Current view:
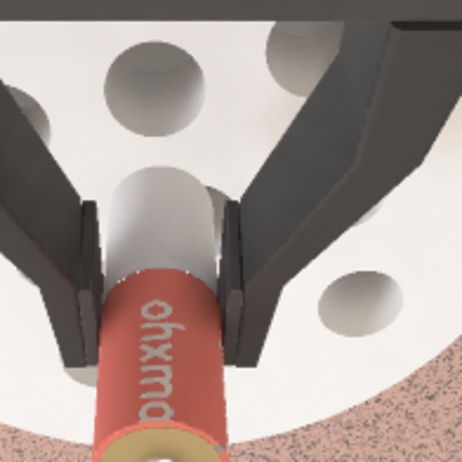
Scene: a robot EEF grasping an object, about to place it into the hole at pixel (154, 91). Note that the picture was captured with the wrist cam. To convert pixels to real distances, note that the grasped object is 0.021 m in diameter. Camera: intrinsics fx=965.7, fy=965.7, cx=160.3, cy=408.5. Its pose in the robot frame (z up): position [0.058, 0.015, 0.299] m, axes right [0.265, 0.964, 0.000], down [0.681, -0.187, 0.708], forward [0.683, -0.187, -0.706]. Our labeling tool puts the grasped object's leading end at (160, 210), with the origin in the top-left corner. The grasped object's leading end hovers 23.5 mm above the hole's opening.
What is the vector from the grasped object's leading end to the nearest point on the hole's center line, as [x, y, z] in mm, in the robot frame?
[-13.7, 2.5, 0.0]
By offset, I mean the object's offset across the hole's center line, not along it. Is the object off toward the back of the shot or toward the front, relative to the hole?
Toward the back
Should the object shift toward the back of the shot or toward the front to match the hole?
Toward the front
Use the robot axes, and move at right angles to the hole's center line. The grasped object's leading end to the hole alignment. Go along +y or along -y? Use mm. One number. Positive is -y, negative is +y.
-2
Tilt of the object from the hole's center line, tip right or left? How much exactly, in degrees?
0.0°
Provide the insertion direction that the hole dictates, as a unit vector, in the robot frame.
[0.00, 0.00, -1.00]
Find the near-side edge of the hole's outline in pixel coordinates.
(155, 41)
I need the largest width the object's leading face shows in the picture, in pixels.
103
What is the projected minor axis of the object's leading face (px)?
88
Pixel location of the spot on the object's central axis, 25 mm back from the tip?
(160, 286)
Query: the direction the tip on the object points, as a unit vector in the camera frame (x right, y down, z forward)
[0.00, -0.71, 0.71]
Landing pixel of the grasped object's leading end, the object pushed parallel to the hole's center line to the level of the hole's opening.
(160, 150)
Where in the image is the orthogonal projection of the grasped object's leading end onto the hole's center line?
(154, 149)
